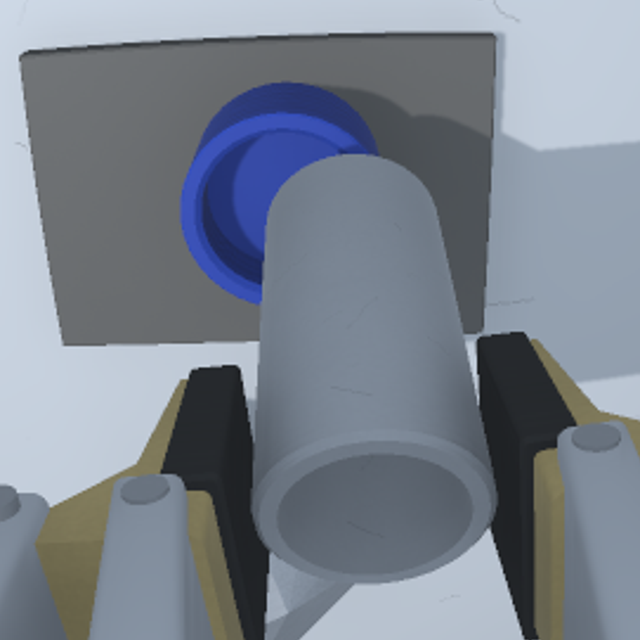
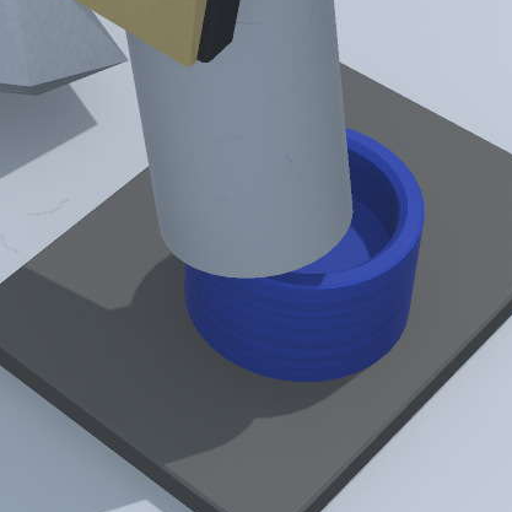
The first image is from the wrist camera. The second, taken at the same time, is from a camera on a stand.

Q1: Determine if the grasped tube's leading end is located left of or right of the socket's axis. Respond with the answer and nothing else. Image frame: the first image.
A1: Right

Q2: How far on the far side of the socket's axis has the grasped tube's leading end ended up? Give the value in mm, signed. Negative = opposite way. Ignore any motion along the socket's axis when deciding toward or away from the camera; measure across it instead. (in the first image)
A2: 0.7

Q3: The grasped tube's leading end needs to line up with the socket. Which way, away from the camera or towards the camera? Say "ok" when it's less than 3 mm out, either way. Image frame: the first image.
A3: ok
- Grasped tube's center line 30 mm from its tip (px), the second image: (233, 48)
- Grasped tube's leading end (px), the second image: (254, 213)
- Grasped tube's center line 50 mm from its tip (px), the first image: (369, 451)
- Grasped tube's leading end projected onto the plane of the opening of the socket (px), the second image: (253, 236)
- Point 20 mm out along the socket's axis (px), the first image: (280, 265)
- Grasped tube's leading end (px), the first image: (352, 229)
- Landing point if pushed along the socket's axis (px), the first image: (351, 218)
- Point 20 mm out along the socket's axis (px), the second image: (313, 103)
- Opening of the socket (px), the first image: (284, 215)
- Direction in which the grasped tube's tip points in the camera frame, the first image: [-0.06, -0.59, 0.81]
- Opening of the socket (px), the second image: (304, 198)

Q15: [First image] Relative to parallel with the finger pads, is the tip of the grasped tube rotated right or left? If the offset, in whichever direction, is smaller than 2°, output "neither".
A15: neither
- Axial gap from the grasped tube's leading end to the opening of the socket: 5.1 mm

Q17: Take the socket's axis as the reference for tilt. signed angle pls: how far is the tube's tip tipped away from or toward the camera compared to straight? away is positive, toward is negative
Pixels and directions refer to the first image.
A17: -11°
